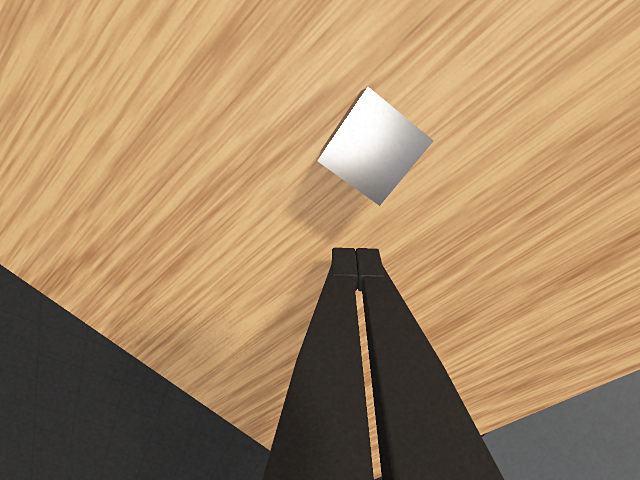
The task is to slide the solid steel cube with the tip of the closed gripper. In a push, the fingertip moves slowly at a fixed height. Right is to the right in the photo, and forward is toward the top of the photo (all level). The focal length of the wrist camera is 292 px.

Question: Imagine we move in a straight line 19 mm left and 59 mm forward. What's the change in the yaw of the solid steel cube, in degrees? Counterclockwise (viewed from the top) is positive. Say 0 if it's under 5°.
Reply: -32
